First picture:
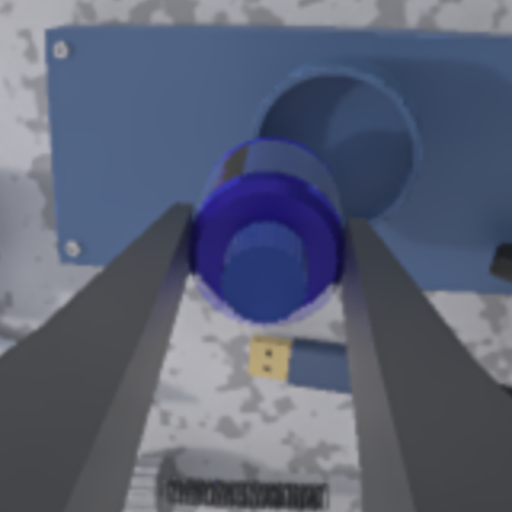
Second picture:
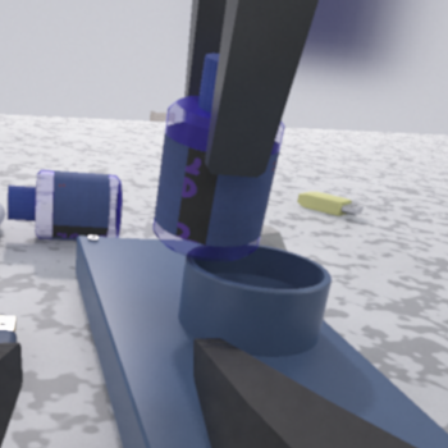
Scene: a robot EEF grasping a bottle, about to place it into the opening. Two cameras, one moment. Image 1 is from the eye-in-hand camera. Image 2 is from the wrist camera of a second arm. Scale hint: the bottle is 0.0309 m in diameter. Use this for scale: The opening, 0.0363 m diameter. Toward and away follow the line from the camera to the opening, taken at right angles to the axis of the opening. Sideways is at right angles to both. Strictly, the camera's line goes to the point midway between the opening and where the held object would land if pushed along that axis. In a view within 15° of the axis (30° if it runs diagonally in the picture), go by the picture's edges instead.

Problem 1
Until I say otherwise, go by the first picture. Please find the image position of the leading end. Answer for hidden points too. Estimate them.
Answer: x=271, y=199
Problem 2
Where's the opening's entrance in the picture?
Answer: x=334, y=152
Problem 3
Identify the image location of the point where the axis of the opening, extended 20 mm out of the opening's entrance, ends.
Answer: x=324, y=175
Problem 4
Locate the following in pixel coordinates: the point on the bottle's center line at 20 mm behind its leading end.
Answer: x=268, y=228
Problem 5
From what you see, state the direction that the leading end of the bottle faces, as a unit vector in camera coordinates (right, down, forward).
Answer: [0.04, -0.30, 0.95]
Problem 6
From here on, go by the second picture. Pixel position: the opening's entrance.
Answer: x=258, y=264
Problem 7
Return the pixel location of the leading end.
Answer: x=204, y=240
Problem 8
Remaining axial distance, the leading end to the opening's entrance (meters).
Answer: 0.002 m
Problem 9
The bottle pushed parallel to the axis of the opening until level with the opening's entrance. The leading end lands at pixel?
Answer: x=203, y=247
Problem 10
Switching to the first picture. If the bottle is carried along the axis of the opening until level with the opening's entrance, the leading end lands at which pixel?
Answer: x=272, y=196
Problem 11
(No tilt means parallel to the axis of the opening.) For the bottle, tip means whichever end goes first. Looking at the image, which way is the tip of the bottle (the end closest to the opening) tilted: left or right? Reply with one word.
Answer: left
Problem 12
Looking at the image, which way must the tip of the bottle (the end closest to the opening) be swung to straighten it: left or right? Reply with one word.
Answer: right
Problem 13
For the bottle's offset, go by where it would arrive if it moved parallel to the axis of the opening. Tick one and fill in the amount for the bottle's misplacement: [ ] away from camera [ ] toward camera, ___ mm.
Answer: Away from camera, 16 mm
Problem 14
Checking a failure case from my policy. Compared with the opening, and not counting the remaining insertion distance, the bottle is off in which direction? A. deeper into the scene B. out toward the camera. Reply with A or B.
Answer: A
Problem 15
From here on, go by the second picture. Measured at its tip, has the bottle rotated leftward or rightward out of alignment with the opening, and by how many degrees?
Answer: Leftward, 2°
